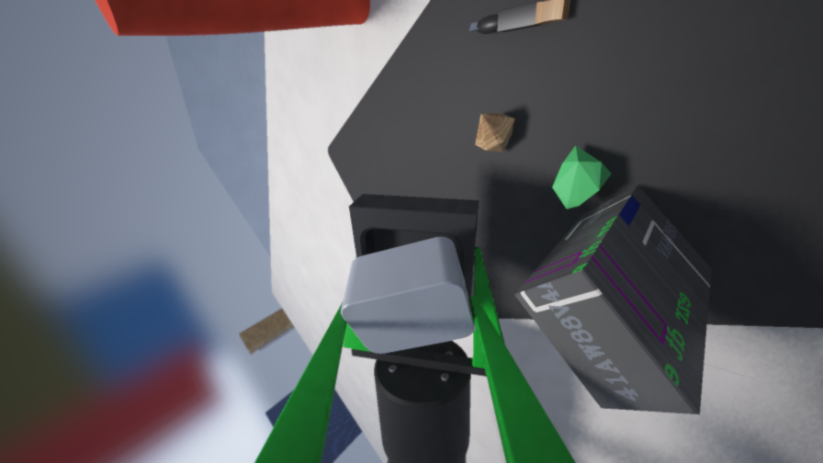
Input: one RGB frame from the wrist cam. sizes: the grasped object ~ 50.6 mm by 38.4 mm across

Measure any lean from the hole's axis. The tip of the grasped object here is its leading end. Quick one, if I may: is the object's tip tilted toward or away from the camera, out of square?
Toward

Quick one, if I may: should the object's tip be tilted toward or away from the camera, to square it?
Away

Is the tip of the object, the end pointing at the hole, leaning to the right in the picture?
No

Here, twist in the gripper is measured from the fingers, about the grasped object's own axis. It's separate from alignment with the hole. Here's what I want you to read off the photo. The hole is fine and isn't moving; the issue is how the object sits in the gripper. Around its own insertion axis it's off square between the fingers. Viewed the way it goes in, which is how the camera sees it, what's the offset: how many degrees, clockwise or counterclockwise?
17 degrees counterclockwise

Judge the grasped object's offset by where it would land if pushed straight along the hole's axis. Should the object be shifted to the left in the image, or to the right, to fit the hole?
It should be shifted to the left.

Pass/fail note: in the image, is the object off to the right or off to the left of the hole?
Off to the right

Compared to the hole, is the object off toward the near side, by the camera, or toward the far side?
Toward the near side, 4.0 mm.

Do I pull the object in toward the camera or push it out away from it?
Push it out away from the camera, 4.0 mm.

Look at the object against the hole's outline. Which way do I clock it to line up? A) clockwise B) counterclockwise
A
